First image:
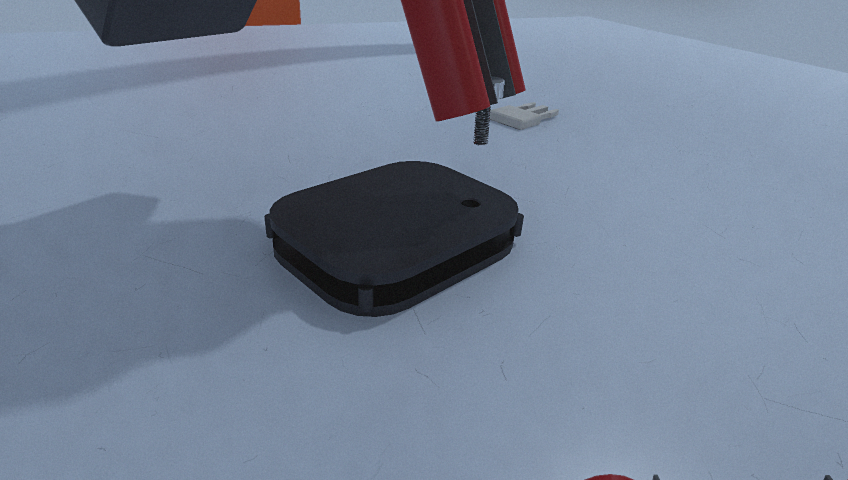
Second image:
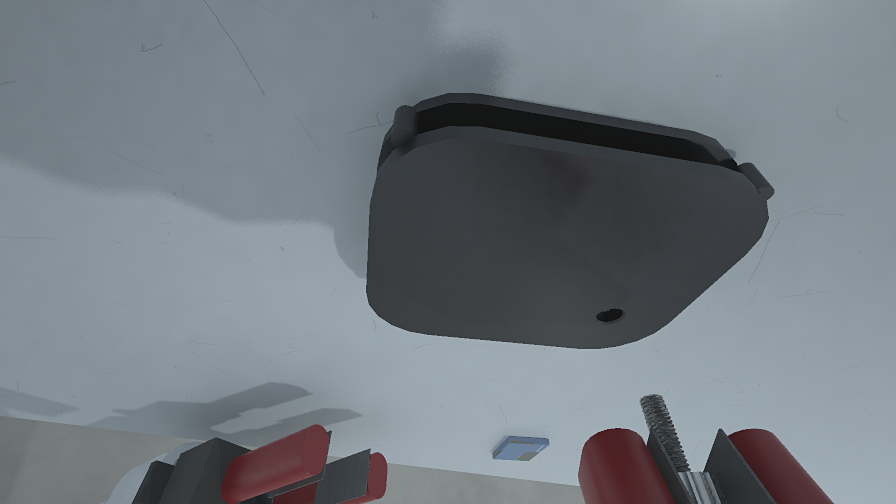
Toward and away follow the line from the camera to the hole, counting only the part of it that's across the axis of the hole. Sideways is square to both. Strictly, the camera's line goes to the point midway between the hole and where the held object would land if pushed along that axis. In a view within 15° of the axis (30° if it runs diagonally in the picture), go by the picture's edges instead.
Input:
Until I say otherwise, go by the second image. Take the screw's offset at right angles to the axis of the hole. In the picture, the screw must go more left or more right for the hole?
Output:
More left
